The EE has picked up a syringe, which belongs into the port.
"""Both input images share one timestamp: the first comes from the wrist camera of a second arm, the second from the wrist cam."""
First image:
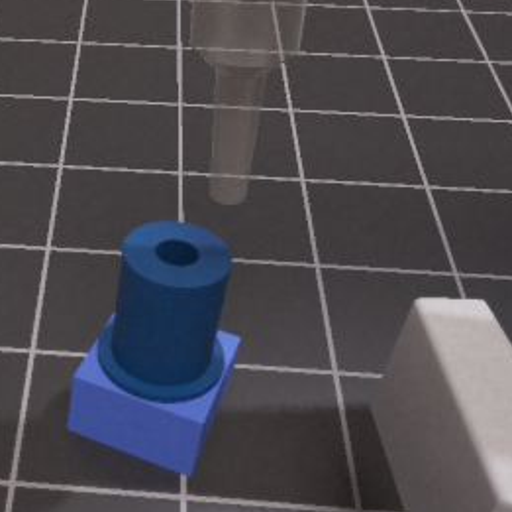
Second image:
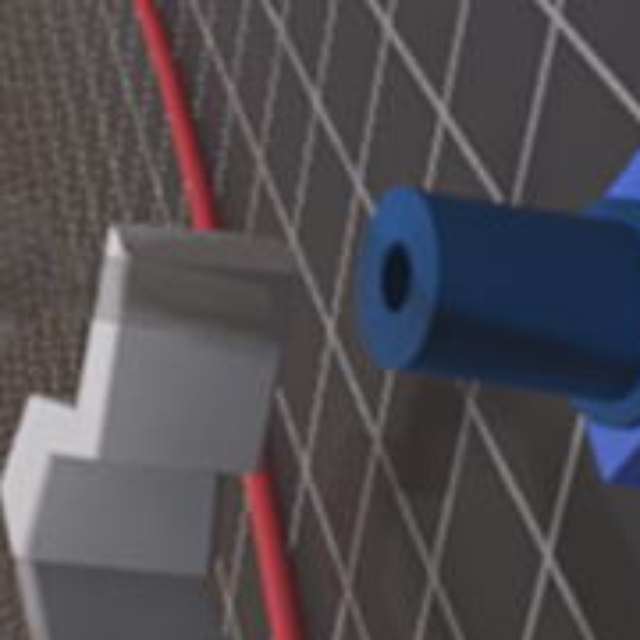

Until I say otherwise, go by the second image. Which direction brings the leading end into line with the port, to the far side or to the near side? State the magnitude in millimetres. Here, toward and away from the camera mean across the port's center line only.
3 mm to the far side
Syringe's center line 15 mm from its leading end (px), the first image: (239, 85)
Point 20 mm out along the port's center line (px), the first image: (198, 122)
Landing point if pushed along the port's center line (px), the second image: (404, 339)

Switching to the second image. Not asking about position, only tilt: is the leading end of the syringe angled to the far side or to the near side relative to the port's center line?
Near side
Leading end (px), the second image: (261, 316)
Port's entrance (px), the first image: (177, 252)
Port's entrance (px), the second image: (395, 276)
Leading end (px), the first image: (227, 194)
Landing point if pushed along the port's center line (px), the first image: (212, 269)
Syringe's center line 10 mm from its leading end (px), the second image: (138, 294)
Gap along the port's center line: 12 mm

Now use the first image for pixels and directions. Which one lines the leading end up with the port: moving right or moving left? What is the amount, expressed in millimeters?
5 mm left

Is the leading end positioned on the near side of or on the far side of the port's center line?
Near side

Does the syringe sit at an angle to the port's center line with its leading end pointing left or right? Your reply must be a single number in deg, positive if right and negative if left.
+4

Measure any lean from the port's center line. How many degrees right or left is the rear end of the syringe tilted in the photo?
4° left.
